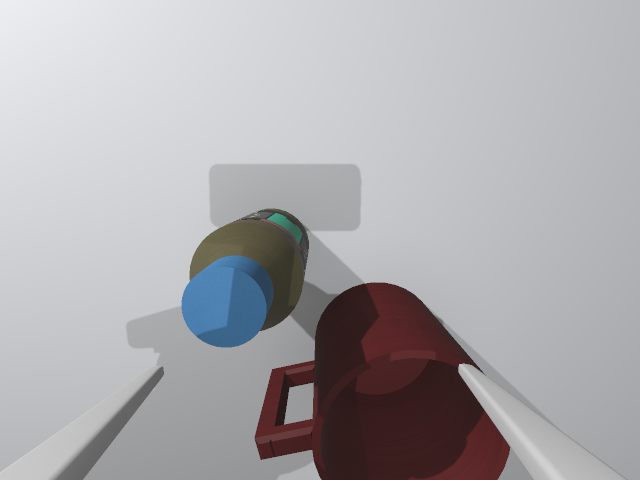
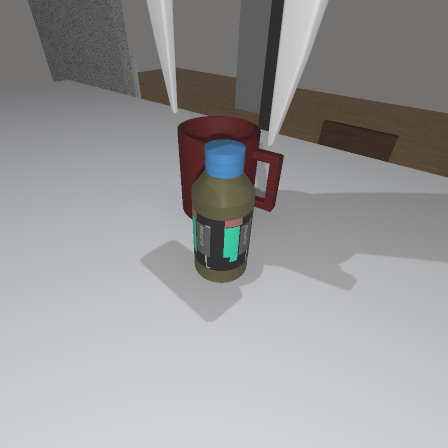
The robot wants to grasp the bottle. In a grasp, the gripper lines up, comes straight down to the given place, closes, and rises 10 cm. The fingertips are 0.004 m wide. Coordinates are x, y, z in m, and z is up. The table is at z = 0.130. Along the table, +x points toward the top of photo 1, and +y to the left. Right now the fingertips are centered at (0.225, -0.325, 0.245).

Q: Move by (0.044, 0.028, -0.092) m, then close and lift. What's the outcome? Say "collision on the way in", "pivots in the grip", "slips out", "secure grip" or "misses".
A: slips out

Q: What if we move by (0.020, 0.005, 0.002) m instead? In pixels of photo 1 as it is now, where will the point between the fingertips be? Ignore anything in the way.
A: (293, 314)

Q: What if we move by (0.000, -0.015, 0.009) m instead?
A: (358, 385)

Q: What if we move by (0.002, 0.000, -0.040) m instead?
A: (313, 318)

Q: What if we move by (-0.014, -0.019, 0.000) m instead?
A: (366, 409)

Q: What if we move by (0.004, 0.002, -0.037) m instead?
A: (309, 315)

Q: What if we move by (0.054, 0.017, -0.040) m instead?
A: (272, 199)

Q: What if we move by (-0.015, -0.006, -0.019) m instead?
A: (327, 379)
